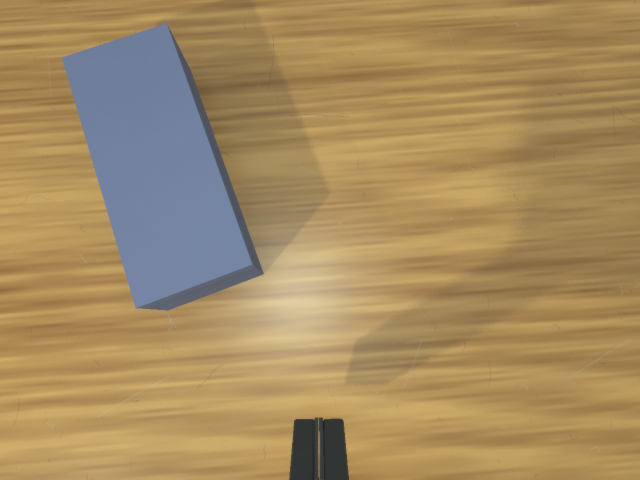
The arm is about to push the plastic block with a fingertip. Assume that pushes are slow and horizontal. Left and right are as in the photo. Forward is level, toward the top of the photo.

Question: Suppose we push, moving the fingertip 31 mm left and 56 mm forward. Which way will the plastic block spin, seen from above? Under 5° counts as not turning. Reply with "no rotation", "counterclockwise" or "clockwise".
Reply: no rotation
